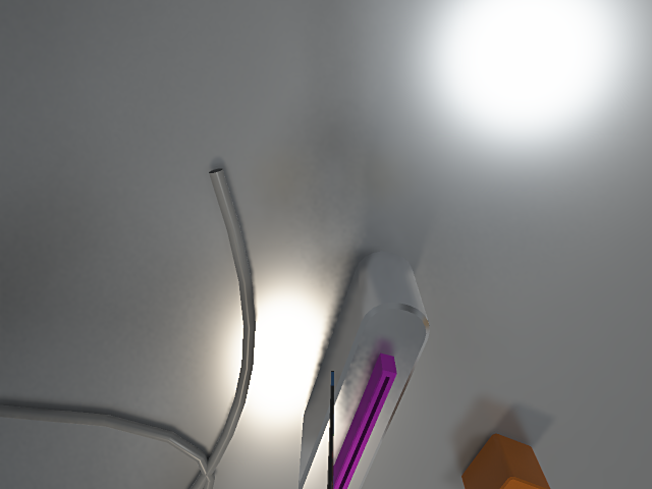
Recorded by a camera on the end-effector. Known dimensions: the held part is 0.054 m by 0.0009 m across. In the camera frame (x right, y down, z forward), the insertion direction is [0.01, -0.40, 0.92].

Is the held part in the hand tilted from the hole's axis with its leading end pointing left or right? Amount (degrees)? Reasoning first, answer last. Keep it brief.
Leading end at (332, 452)
10 mm back along its center line: (331, 472)
If it were straight, that would be at (332, 479)
The difference has a component of 0.2 px left
At about 3.46 px/mm, that's 0.2 / 3.46 = 0.1 mm
Its back end leans asin(0.1 / 10) = 1° that way, so its leading end points right
So: 1° right

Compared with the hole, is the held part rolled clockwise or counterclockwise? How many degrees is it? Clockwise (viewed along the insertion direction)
17° counterclockwise

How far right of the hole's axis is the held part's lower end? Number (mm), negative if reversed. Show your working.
Leading end at (332, 452), hole at (360, 441)
Gap along the axis ≈ 10.9 mm
Pushed straight in, it lands at (332, 427)
Its miss has a component of 27.9 px left
Scale that way ≈ 3.06 px/mm
Offset = 27.9 / 3.06 = 9.1 mm
So: -9.1

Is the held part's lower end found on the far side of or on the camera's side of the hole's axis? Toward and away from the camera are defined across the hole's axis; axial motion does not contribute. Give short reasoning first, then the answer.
Leading end at (332, 452), hole at (360, 441)
Gap along the axis ≈ 10.9 mm
Pushed straight in, it lands at (332, 427)
Its miss has a component of 14.6 px towards the camera
Scale that way ≈ 2.36 px/mm
Offset = 14.6 / 2.36 = 6.2 mm
So: Camera's side

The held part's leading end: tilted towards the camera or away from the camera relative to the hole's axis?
Away

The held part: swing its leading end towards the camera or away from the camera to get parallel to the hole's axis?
Towards

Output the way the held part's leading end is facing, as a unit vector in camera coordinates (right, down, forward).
[0.03, -0.20, 0.98]
